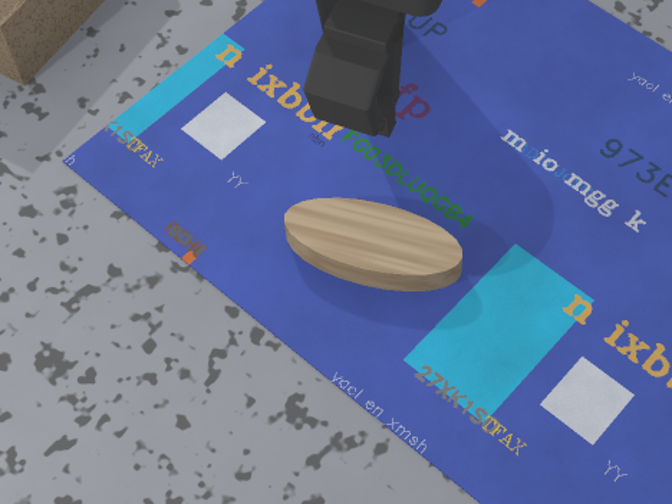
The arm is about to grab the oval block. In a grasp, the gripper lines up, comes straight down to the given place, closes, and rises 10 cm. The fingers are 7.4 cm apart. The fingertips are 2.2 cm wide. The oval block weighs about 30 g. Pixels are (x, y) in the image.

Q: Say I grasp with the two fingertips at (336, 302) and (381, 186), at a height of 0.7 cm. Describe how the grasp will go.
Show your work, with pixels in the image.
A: Way in: clear.
The fingers overlap it by 1.0 cm from their tips.
Width at the pads: 3.9 cm
Once gripped, the pads press on it head-on.
Weight: about 30 g
Center of mass: (373, 244), 0.7 cm horizontally from the middle of where it's gripped
The pads can hold that.
Answer: It's held firmly, and lifts cleanly.
